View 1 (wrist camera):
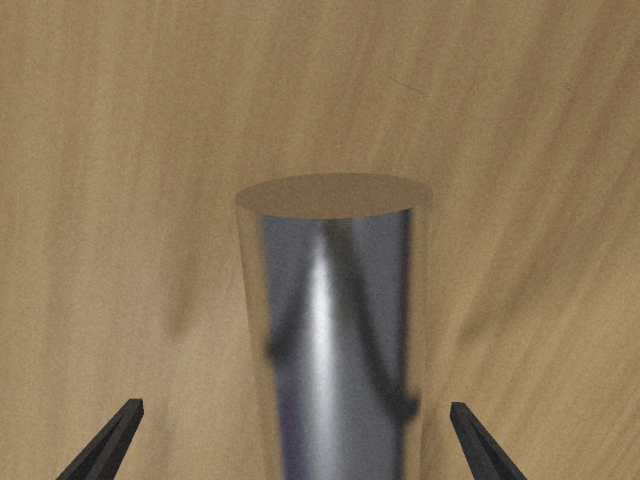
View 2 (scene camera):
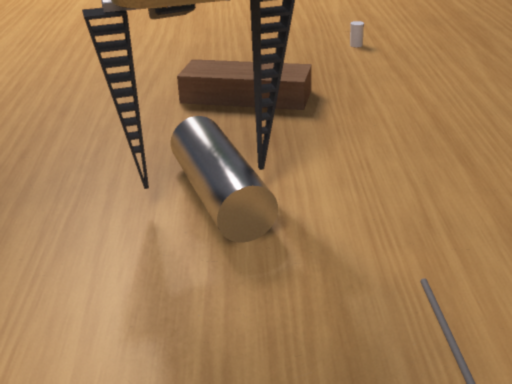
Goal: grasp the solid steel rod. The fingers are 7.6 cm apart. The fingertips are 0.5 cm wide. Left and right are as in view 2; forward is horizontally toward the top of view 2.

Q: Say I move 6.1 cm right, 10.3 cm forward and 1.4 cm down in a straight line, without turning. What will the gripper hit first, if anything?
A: The solid steel rod
